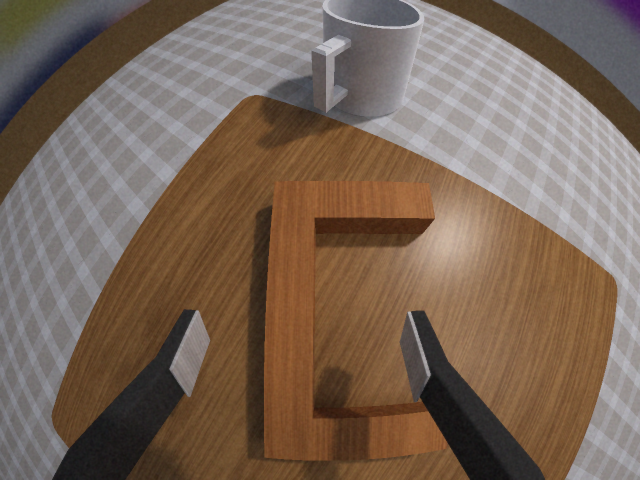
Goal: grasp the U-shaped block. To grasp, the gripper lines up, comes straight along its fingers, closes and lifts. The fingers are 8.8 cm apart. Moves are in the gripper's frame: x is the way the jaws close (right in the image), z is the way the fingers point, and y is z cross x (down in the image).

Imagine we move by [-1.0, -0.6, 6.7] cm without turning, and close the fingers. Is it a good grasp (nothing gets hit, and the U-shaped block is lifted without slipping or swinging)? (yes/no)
yes

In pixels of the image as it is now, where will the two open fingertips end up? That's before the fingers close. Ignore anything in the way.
[222, 240] and [362, 238]

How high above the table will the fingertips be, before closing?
1.2 cm
